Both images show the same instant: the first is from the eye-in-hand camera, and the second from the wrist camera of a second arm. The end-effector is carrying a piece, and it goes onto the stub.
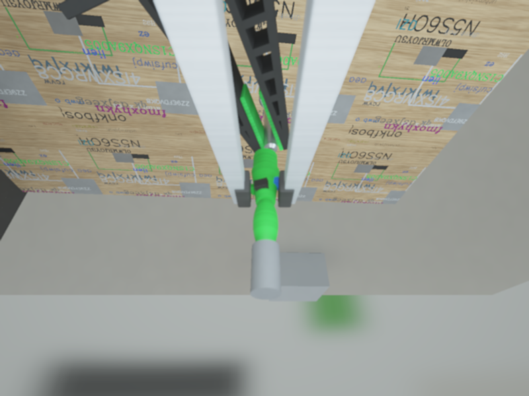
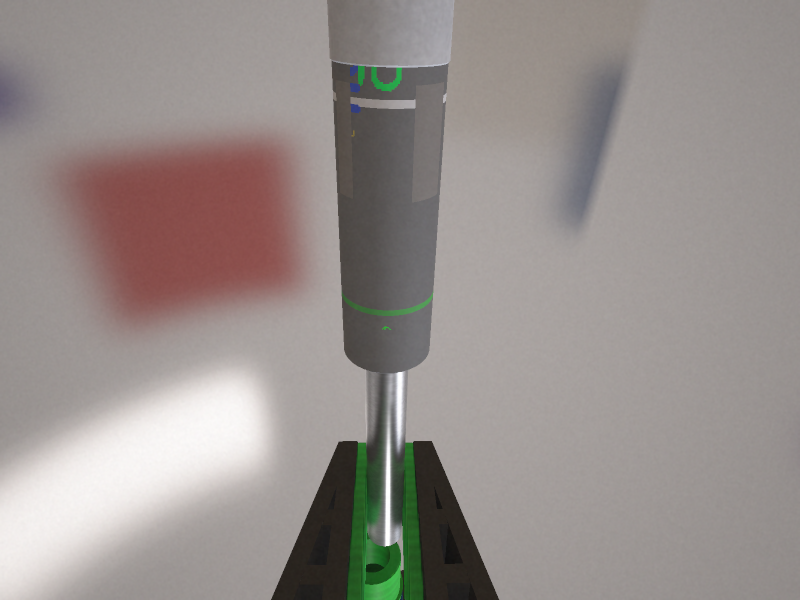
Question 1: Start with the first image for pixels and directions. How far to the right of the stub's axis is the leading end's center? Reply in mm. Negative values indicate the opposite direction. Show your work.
Leading end at [265, 157], stub at [270, 150]
Gap along the axis ≈ 6.0 mm
Pushed straight on, it lands at [265, 150]
Its miss has a component of 5.4 px left
Scale that way ≈ 1.79 px/mm
Offset = 5.4 / 1.79 = 3.0 mm
Answer: -3.0

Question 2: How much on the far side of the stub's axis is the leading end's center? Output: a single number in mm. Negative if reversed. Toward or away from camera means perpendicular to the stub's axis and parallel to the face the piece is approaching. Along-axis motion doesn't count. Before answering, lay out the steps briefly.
The first image: leading end at [265, 157], stub at [270, 150]
The second image: leading end at [372, 555], stub at [384, 534]
Let g be the gap along the axis, d the offset away from the first image's camera, and s the offset to the right in the first image
s ≈ -3.0 mm
In the first image it looks 3.6 mm out along the axis: 0.65 g + 0.76 d + 0.01 s = 3.6
In the second image it looks 4.3 mm out along the axis: 0.56 g - 0.79 d - 0.27 s = 4.3
Solving: g = 5.9 mm, d = -0.3 mm
Answer: -0.3
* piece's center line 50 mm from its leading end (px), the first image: [265, 234]
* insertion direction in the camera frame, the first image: [0.00, -0.76, 0.65]
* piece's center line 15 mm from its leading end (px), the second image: [372, 591]
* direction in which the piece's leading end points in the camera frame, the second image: [0.02, -0.86, -0.52]
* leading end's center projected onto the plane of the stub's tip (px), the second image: [372, 539]
